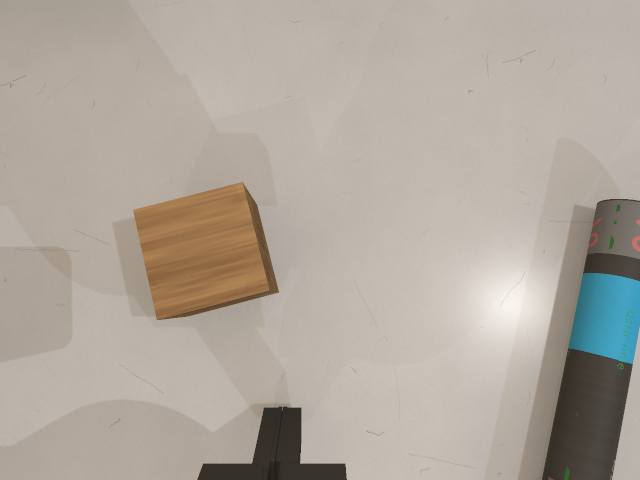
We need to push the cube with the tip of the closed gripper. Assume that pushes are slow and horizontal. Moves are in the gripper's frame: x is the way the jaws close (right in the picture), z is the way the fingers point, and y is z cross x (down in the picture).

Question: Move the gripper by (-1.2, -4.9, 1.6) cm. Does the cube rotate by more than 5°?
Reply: Yes.

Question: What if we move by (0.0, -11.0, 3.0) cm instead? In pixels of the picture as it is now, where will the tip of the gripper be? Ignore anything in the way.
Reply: (285, 36)
